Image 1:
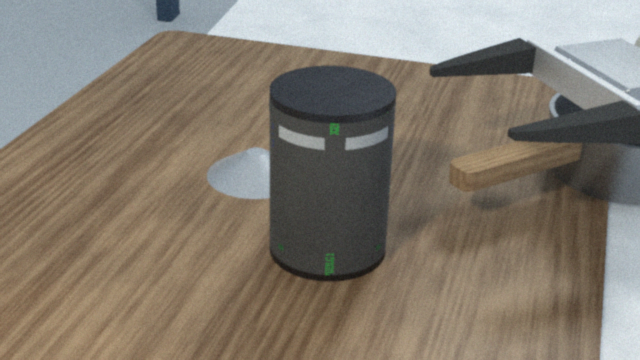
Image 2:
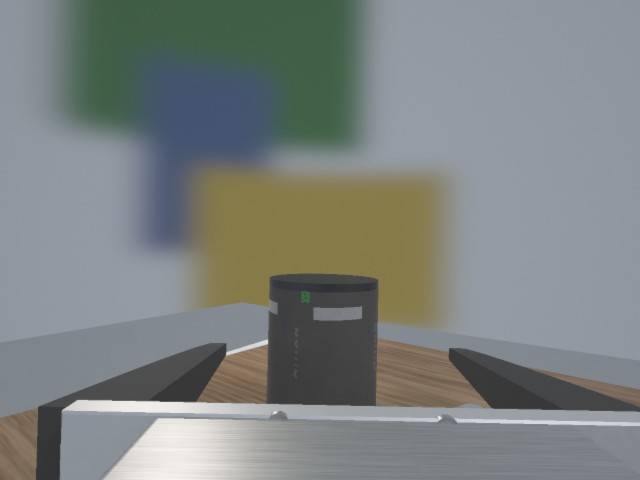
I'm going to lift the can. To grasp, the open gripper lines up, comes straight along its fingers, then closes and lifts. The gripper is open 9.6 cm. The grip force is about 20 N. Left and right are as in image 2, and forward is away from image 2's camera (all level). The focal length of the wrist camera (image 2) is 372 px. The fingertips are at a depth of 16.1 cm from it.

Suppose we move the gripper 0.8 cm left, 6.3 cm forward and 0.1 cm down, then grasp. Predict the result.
It slips out as the fingers close.
